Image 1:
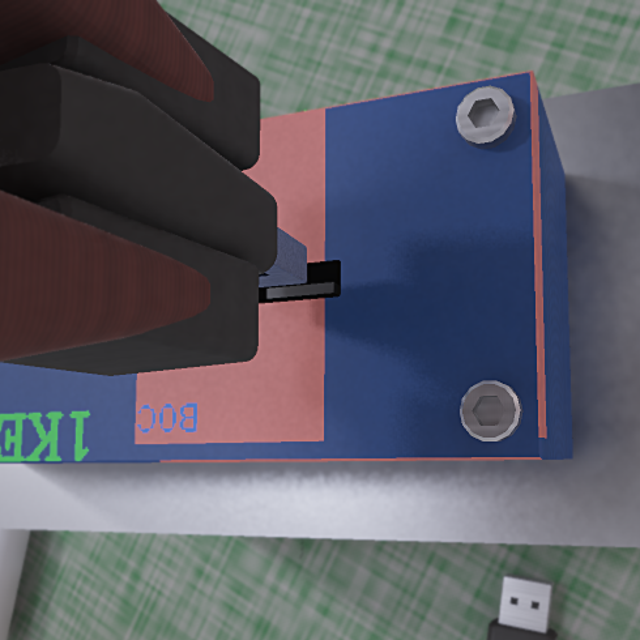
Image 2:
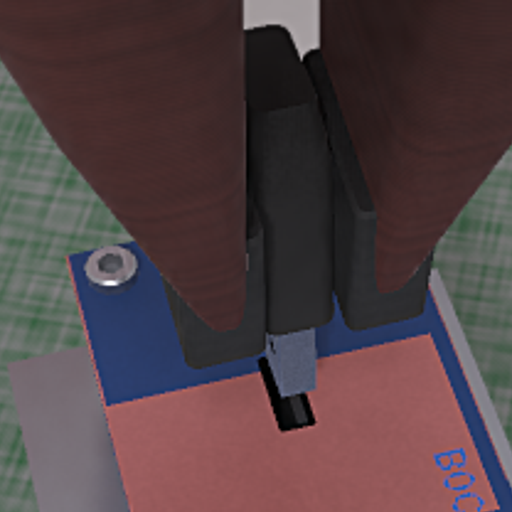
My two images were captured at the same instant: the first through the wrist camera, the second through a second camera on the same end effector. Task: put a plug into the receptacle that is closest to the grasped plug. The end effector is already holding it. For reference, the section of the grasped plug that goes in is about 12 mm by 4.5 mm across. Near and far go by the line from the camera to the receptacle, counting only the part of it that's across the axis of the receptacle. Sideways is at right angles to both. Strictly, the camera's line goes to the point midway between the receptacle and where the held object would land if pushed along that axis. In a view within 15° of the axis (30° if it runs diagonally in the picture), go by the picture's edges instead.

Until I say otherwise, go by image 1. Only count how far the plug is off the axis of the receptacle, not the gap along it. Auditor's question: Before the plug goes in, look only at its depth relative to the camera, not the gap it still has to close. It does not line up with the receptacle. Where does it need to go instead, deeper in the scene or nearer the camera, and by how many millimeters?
Nearer the camera, 1 mm
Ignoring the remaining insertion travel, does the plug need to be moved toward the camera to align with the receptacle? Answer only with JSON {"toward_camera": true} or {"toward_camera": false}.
{"toward_camera": true}
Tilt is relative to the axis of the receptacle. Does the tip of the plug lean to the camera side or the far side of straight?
It leans to the far side, by 3°.
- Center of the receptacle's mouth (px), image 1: (297, 282)
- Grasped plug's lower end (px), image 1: (260, 269)
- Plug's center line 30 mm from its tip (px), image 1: (78, 173)
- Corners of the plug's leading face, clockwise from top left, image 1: (216, 255), (307, 245), (307, 283), (215, 291)
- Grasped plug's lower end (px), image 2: (286, 359)
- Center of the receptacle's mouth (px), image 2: (286, 391)
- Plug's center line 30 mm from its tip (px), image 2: (274, 146)
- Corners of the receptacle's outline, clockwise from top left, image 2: (256, 358), (292, 350), (317, 424), (280, 432)
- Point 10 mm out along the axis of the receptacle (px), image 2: (283, 336)
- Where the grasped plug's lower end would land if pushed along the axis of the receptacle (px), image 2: (288, 397)
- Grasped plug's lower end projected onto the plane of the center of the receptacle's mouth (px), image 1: (289, 283)
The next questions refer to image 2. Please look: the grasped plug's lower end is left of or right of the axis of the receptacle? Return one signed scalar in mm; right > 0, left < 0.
0
